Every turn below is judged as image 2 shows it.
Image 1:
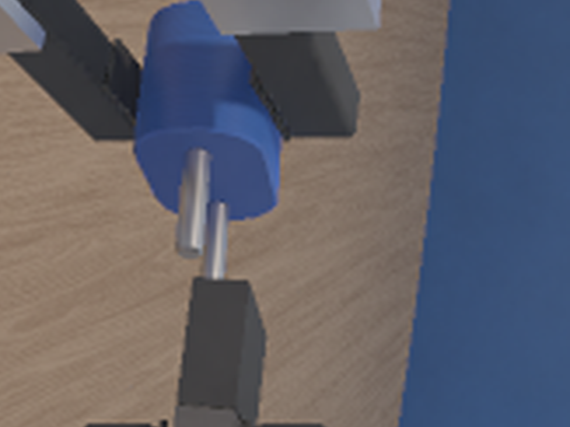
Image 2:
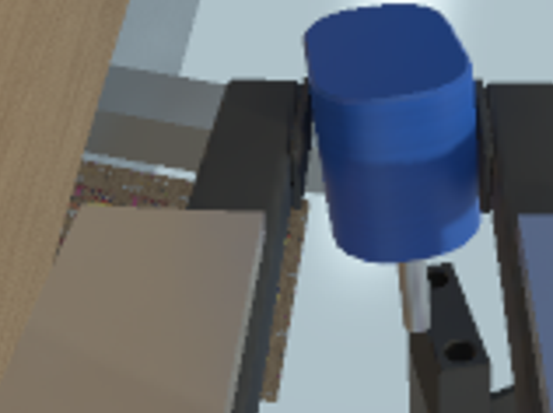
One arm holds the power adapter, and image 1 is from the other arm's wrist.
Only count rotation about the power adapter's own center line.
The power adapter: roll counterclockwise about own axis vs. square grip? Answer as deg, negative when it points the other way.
9
